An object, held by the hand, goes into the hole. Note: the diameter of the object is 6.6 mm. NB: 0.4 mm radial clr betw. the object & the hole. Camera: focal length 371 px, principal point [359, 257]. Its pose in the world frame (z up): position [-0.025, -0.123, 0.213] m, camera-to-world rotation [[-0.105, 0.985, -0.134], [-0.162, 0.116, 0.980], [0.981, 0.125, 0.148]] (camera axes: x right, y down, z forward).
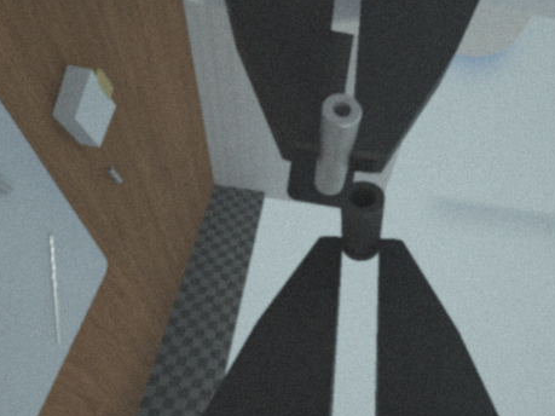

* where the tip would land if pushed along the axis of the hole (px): [331, 218]
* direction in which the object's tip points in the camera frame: [-0.16, 0.29, 0.94]
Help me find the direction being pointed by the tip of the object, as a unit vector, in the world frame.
[0.18, 0.98, 0.02]
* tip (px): [329, 182]
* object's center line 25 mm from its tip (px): [342, 109]
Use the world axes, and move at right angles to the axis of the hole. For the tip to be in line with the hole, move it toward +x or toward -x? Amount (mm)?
-x, 7.6 mm
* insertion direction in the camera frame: [-0.02, 0.56, 0.83]
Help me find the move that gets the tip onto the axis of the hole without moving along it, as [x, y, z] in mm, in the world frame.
[-7.6, 2.3, 7.9]
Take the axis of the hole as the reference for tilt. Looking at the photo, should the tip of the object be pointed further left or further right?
It should be pointed further right.
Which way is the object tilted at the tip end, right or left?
Left
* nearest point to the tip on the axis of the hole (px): [364, 159]
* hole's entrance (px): [362, 197]
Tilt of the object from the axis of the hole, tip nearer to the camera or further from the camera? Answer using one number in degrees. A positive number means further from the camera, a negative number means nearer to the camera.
16.6
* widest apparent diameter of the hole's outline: 27 px
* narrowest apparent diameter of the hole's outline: 20 px
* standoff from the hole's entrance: 13.0 mm
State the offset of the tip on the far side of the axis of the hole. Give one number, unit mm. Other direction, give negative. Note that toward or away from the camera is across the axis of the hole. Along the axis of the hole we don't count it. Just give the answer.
-7.5
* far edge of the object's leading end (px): [329, 169]
